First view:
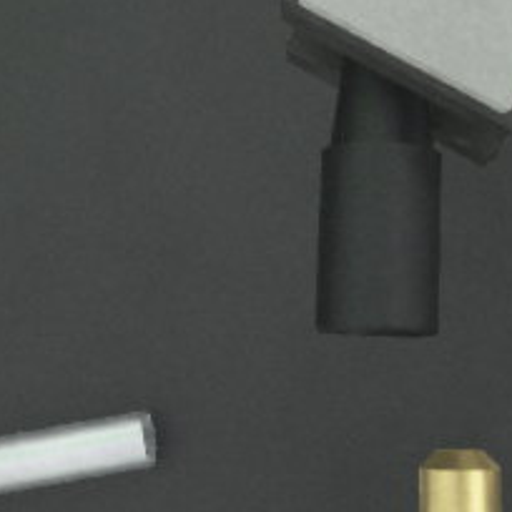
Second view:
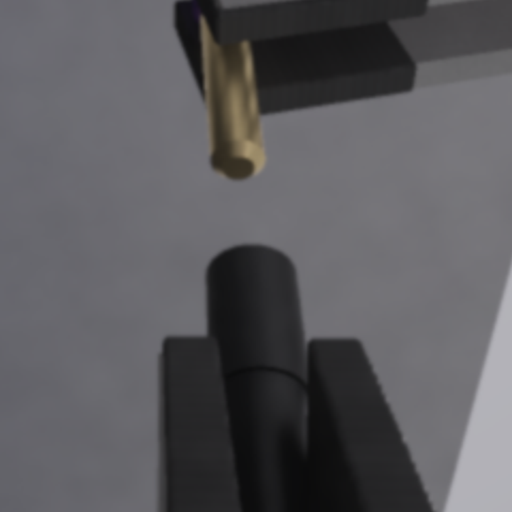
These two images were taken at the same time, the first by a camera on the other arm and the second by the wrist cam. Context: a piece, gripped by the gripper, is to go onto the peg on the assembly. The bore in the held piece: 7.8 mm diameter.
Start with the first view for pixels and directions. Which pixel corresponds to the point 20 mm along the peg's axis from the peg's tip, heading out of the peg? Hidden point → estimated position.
(453, 229)
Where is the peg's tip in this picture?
(459, 450)
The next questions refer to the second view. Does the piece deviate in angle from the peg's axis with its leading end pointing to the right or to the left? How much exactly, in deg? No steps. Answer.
1° right
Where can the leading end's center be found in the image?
(250, 274)
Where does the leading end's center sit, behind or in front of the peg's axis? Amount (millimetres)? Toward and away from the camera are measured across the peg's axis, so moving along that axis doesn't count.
7.5 mm behind
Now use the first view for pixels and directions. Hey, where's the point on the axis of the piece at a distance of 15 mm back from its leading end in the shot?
(380, 171)
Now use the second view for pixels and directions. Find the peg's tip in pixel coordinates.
(238, 168)
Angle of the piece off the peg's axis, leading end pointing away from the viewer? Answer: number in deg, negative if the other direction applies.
+2
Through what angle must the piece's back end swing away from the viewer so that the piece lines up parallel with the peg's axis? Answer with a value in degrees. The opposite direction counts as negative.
+2
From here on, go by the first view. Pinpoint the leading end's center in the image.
(376, 333)
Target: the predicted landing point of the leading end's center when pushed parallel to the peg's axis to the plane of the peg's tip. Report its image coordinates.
(377, 451)
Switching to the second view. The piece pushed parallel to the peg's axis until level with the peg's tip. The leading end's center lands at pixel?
(244, 208)
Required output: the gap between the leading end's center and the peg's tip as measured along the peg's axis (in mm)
10.4
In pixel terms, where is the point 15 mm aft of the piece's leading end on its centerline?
(259, 386)
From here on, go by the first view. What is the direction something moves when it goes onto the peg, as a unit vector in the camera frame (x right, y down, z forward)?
[0.00, 0.97, -0.23]
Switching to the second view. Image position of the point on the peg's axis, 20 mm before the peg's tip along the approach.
(251, 303)
